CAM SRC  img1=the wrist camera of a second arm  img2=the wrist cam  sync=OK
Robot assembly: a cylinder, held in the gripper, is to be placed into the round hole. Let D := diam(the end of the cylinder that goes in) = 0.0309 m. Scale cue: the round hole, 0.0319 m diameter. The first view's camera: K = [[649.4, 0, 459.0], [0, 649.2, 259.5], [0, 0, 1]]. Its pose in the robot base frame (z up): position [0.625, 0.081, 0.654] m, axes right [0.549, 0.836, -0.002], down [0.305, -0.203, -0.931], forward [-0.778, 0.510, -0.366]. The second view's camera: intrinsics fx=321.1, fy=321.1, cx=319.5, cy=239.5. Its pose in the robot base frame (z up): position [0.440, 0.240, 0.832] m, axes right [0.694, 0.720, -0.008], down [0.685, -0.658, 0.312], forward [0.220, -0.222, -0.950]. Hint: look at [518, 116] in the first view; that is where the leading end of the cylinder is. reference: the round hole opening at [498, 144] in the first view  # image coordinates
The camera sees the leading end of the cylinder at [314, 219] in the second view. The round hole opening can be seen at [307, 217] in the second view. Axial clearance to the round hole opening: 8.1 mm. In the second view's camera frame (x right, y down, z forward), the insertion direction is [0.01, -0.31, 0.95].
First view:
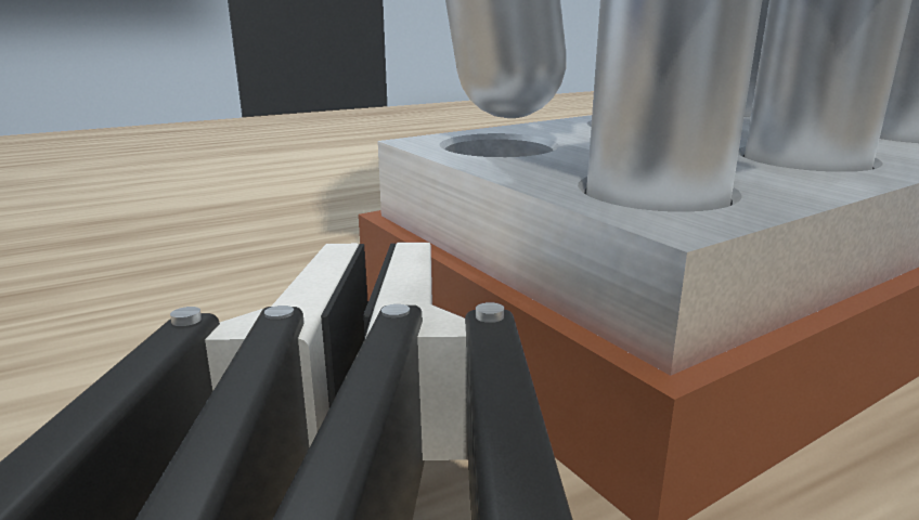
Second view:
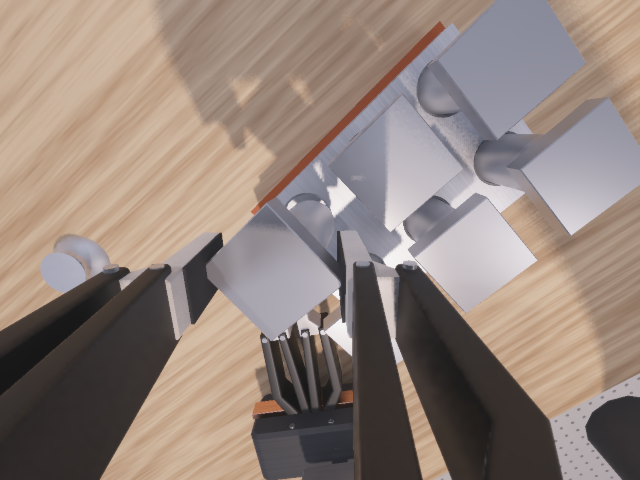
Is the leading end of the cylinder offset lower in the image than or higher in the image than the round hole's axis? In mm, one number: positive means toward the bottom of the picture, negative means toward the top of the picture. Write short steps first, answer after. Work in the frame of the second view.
Leading end at [314, 219], round hole at [307, 217]
Gap along the axis ≈ 8.1 mm
Pushed straight in, it lands at [315, 216]
Its miss has a component of 1.7 px toward the top of the picture
Scale that way ≈ 1.41 px/mm
Offset = 1.7 / 1.41 = 1.2 mm
=> -1.2
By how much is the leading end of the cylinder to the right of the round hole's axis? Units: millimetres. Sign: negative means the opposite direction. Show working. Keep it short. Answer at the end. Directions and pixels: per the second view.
Leading end at [314, 219], round hole at [307, 217]
Gap along the axis ≈ 8.1 mm
Pushed straight in, it lands at [315, 216]
Its miss has a component of 7.9 px right
Scale that way ≈ 1.45 px/mm
Offset = 7.9 / 1.45 = 5.4 mm
=> 5.4
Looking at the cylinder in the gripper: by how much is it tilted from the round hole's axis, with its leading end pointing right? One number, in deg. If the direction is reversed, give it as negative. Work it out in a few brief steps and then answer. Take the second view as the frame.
Leading end at [314, 219]
50 mm back along its center line: [296, 242]
If it were straight, that would be at [312, 243]
The difference has a component of 16.3 px left
At about 1.92 px/mm, that's 16.3 / 1.92 = 8.5 mm
Its tail end leans asin(8.5 / 50) = 10° that way, so its leading end points right
=> 10
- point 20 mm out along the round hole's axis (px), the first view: [500, 73]
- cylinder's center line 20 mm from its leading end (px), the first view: [508, 44]
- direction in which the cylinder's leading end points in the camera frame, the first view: [0.17, 0.93, 0.33]
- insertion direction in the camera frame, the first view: [0.00, 0.93, 0.37]
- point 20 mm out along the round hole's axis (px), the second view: [305, 225]
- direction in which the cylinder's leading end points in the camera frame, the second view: [0.18, -0.31, 0.94]
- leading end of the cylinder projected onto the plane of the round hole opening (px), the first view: [517, 144]
